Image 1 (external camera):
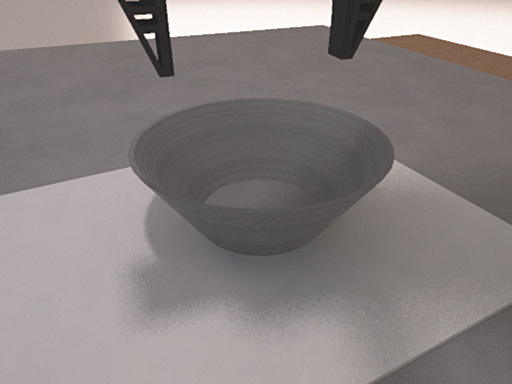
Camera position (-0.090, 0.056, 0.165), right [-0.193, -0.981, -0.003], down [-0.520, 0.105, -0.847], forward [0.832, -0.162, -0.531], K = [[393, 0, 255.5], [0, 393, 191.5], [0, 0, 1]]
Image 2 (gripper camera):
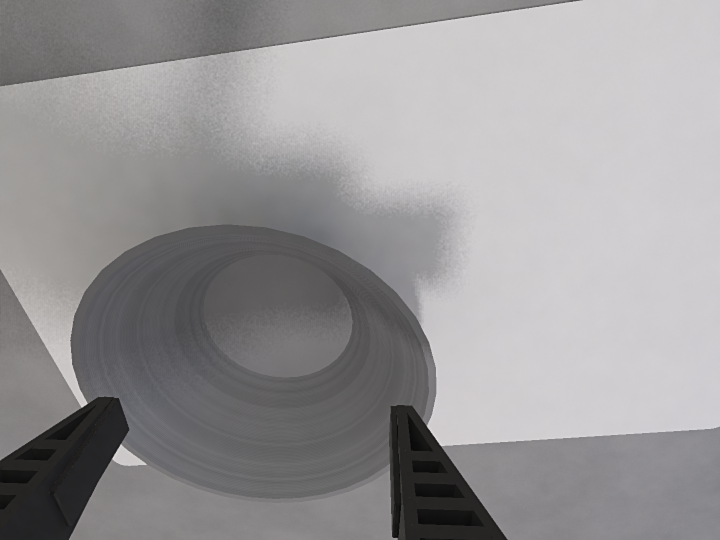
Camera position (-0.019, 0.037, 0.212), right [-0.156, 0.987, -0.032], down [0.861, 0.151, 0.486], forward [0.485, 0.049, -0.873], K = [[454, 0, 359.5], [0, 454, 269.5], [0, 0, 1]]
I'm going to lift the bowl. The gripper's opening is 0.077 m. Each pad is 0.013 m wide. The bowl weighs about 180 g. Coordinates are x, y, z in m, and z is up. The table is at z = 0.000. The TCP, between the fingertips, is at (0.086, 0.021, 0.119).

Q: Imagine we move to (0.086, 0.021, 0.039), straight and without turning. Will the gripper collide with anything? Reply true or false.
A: true
